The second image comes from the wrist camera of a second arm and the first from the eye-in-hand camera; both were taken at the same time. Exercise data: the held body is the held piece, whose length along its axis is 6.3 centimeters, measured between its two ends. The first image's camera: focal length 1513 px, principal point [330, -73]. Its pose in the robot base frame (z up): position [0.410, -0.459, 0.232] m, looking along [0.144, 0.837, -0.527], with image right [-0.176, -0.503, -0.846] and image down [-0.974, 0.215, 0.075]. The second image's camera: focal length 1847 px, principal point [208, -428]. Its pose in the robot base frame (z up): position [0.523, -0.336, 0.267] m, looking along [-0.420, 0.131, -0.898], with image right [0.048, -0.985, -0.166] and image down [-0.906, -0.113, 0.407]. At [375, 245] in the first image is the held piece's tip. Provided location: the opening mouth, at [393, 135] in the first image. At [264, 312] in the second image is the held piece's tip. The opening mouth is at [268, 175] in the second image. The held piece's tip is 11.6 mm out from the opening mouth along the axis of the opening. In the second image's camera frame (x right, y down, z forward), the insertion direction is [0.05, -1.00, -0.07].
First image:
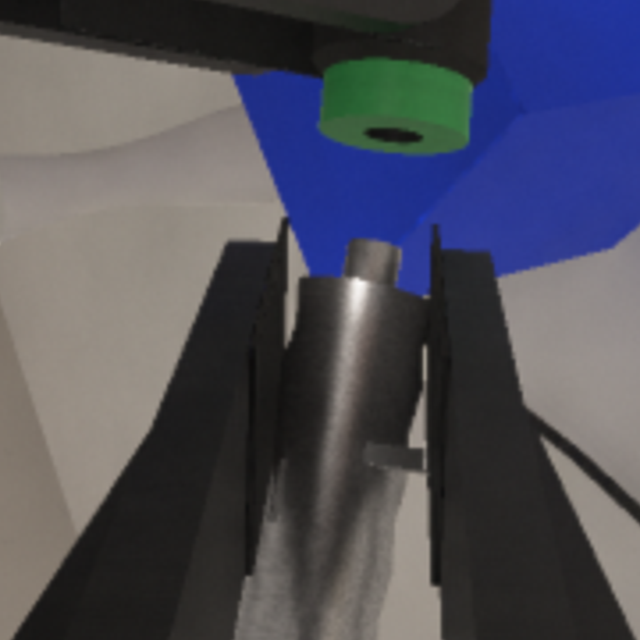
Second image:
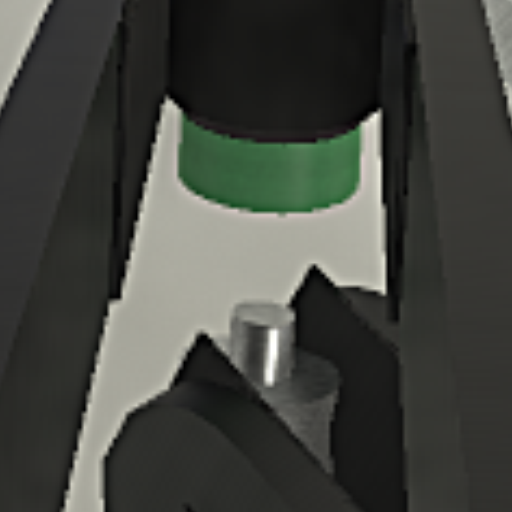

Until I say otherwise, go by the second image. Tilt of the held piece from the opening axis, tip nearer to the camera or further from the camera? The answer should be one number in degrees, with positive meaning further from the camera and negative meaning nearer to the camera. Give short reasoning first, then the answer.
Tip at [264, 312]
10 mm back along its center line: [253, 429]
If it were straight, that would be at [258, 425]
The difference has a component of 5.0 px nearer to the camera
At about 6.21 px/mm, that's 5.0 / 6.21 = 0.8 mm
Its rear end leans asin(0.8 / 10) = 5° that way, so its tip points further from the camera
So: 5
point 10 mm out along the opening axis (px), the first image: [384, 231]
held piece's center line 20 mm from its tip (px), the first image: [338, 451]
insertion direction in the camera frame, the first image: [0.10, -0.92, 0.37]
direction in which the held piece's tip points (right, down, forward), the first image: [0.19, -0.91, 0.37]
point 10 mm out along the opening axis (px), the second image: [262, 288]
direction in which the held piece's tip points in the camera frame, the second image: [0.09, -1.00, 0.01]
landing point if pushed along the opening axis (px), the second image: [270, 181]
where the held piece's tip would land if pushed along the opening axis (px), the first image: [385, 132]
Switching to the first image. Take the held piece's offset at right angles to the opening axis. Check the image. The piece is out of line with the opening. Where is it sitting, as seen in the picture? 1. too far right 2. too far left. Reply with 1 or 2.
2
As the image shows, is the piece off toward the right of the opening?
No
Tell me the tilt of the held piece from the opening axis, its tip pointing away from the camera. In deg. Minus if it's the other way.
1
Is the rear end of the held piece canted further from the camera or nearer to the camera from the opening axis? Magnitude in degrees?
1° nearer
